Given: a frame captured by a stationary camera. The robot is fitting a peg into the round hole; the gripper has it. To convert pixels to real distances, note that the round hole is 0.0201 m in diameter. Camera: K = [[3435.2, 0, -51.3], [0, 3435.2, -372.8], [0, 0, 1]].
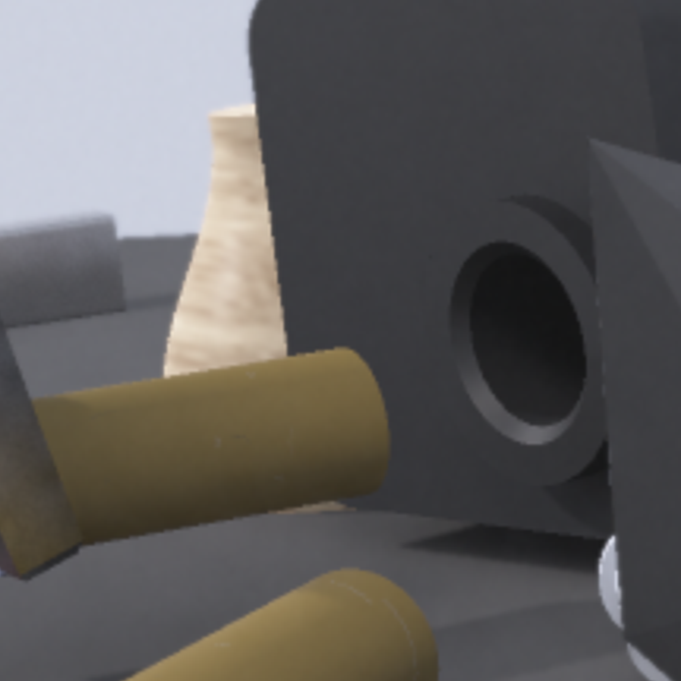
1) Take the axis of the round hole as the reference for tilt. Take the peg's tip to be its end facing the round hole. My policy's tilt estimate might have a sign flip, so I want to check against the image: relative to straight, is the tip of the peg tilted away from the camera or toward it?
The tip is tilted toward the camera.
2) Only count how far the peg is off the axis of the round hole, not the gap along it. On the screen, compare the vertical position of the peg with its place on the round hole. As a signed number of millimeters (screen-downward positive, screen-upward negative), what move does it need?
-5 mm
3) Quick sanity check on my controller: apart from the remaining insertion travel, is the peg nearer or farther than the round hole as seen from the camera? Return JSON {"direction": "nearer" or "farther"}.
{"direction": "farther"}
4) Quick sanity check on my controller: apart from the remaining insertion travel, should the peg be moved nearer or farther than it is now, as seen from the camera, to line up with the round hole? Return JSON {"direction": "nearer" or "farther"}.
{"direction": "nearer"}
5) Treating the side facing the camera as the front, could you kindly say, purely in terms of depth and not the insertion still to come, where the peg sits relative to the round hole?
Behind it
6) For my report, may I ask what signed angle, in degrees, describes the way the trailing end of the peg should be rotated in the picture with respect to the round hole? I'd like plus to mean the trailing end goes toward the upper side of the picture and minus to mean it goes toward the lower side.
-3°
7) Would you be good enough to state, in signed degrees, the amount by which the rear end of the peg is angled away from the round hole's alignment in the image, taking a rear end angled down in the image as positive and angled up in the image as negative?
-3°
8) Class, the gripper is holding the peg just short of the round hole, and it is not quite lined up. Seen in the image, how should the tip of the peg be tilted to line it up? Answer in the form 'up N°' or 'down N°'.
up 3°
